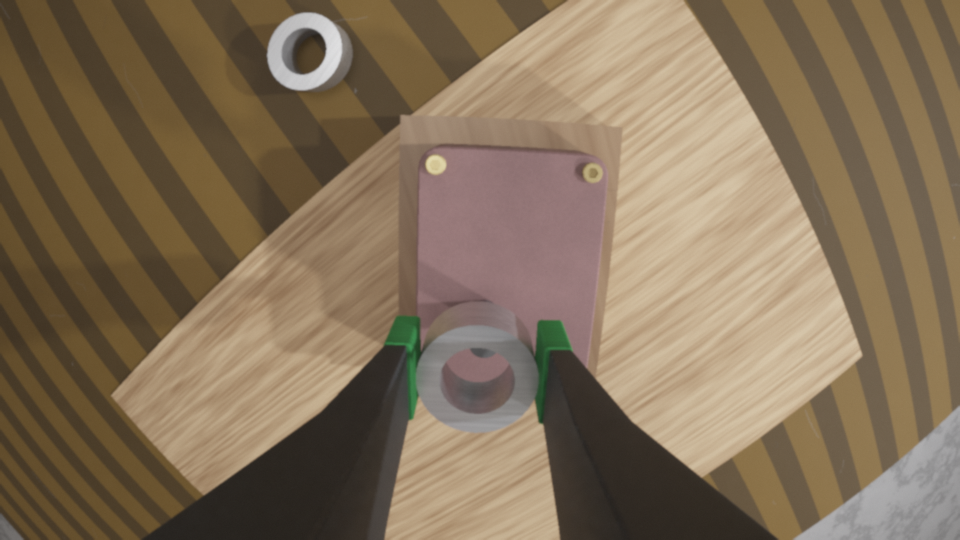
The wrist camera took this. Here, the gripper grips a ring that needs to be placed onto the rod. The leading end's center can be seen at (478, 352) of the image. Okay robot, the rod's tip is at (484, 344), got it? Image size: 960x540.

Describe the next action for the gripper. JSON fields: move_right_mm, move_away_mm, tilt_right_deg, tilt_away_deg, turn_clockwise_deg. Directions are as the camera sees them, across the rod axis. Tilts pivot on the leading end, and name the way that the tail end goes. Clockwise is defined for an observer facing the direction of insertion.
{"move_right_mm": 1.7, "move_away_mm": 0.2, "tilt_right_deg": 0, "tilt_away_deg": 0, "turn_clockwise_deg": 0}
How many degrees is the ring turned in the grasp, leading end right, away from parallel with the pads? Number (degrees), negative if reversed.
0
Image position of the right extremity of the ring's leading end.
(532, 353)
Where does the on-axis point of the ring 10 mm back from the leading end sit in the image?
(477, 369)
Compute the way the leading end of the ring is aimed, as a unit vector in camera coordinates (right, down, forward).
[0.01, -0.28, 0.96]
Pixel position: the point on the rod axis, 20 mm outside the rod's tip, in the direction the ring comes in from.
(484, 377)
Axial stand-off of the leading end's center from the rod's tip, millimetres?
5.8 mm
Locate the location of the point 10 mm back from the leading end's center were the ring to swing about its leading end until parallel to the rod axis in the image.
(477, 369)
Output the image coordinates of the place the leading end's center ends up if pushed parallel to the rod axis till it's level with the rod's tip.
(478, 343)
